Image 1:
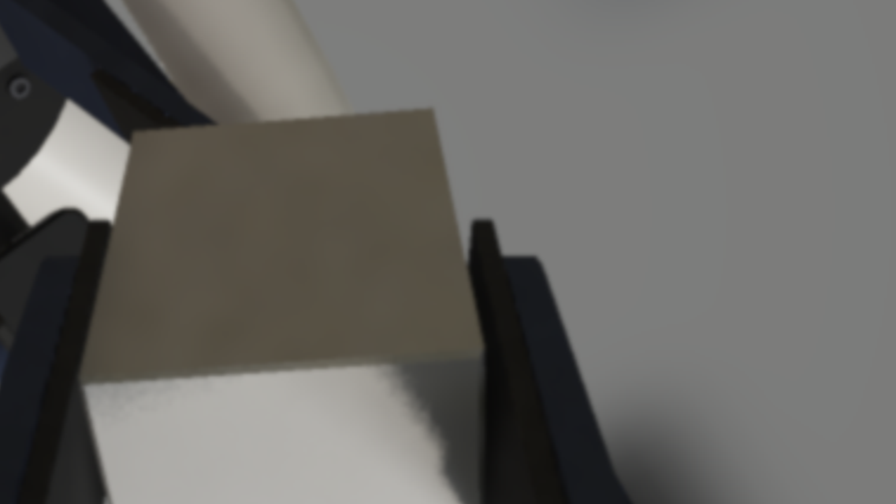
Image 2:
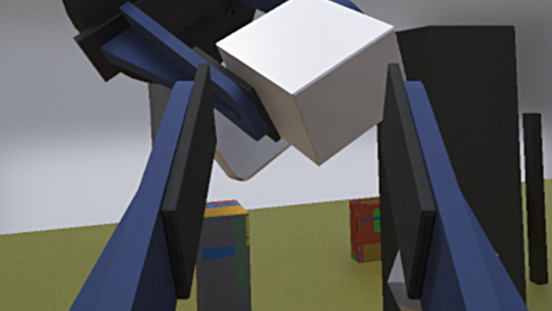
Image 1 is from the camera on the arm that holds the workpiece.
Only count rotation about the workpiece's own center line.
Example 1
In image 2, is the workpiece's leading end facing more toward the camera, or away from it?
Toward
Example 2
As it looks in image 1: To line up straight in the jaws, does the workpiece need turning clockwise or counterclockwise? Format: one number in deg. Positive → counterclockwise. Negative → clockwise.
-5
